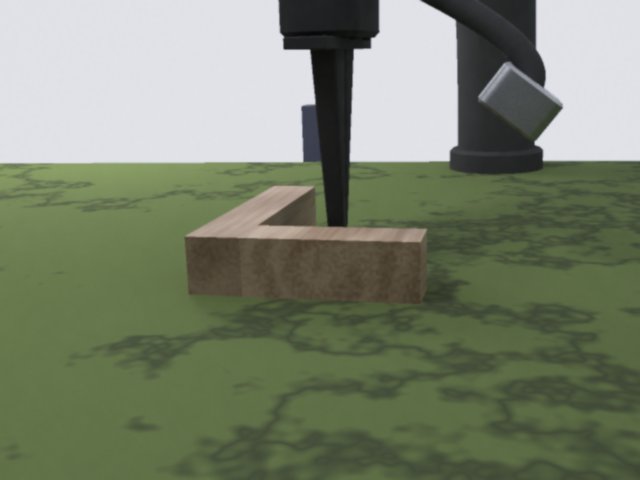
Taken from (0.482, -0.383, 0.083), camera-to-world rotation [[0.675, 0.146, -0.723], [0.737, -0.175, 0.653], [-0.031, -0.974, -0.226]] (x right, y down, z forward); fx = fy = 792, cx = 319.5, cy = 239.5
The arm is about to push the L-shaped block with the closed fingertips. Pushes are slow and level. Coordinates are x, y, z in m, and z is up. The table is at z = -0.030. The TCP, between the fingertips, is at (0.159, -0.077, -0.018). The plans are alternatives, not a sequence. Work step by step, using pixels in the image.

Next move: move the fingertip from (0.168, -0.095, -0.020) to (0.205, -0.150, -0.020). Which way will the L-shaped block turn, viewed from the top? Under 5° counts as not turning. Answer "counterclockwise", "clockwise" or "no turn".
Center of mass: (284, 242)
Path: (325, 246) to (293, 279)
Looking along the push, its line passes 0.019 m left of the center of mass.
Pushing on the left turns it clockwise.
Answer: clockwise

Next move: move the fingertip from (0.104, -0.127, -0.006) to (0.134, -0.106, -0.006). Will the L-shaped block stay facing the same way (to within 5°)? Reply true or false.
Center of mass: (284, 242)
Path: (210, 215) to (270, 216)
Looking along the push, its line passes 0.022 m left of the center of mass.
Pushing on the left turns it clockwise.
Answer: false
